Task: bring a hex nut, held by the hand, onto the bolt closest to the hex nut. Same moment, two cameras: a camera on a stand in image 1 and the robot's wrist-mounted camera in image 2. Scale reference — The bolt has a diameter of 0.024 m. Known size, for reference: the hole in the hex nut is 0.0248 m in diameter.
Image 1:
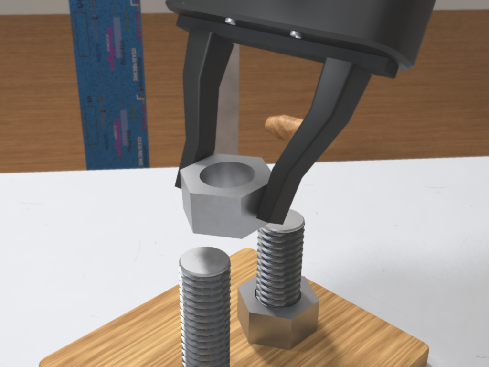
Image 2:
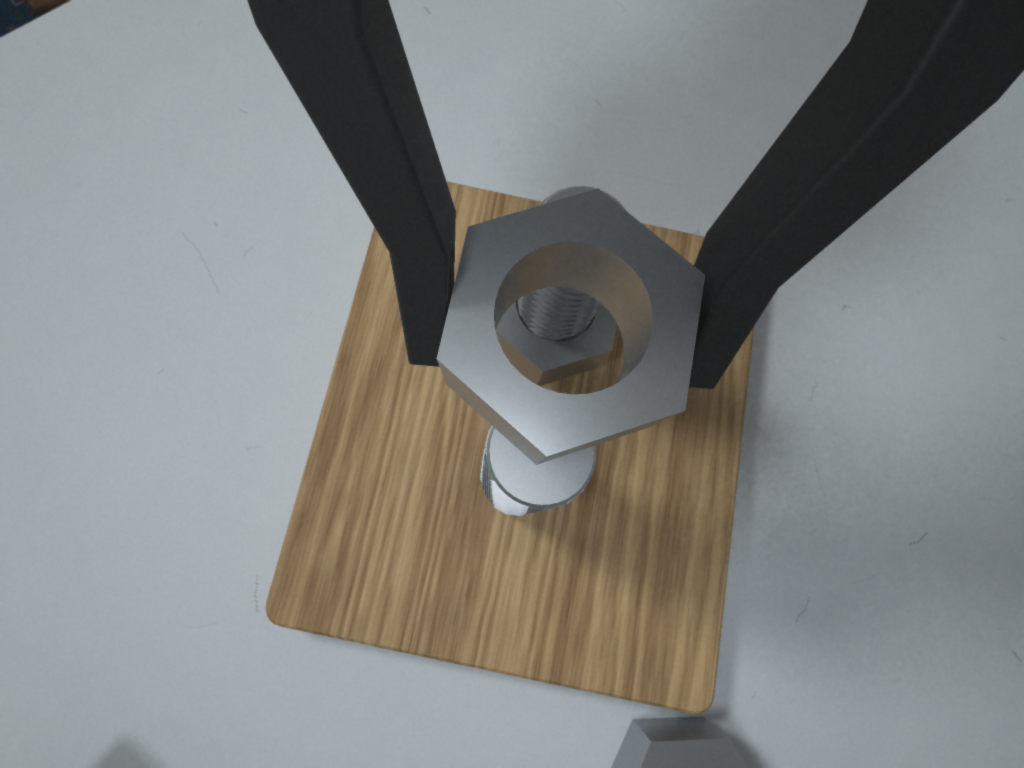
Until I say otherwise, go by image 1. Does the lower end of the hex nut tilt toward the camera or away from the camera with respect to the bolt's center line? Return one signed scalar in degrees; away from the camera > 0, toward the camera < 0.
1
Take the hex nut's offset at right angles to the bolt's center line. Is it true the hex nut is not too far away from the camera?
No
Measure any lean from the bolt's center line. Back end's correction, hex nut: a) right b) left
a
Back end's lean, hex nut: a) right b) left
b
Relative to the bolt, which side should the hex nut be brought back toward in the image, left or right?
Left
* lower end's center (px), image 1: [229, 213]
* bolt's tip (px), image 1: [204, 259]
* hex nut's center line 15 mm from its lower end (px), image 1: [227, 185]
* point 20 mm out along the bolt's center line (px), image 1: [204, 221]
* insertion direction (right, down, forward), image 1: [-0.01, 0.88, 0.47]
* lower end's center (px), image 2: [558, 349]
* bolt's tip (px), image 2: [541, 451]
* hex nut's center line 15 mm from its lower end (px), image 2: [569, 326]
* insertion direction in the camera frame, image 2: [-0.05, 0.24, 0.97]
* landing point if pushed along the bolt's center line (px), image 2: [548, 370]
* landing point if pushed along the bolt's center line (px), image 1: [229, 243]
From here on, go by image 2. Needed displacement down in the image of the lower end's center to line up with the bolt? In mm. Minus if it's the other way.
17
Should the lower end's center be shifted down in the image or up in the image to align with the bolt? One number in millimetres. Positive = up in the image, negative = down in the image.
-17
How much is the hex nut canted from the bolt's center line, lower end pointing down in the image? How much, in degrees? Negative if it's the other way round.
-2
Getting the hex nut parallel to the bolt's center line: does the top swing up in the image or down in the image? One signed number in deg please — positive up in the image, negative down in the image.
2
